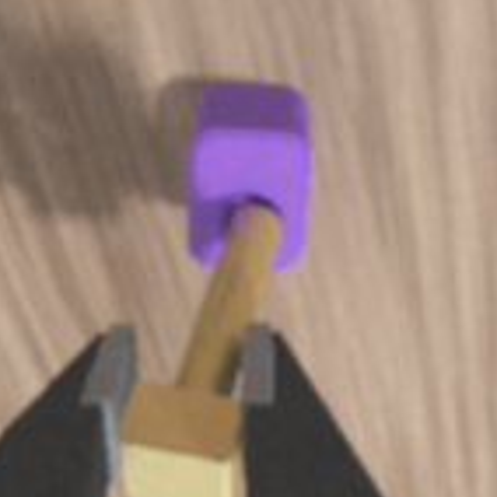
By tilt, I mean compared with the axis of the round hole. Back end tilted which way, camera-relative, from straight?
Away from the camera.
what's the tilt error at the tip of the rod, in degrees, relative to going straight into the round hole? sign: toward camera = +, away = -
+11°
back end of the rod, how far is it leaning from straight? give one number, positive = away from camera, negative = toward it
+11°
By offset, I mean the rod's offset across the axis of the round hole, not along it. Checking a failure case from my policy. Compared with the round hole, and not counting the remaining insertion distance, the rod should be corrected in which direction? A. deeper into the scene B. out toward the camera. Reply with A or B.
A
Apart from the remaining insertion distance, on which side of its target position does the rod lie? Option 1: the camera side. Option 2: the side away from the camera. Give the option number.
1
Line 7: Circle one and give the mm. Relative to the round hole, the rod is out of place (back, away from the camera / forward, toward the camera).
Forward, toward the camera, 2.2 mm
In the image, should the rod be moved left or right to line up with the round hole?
Left
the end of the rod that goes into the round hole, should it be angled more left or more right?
left
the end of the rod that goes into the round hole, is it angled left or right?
right
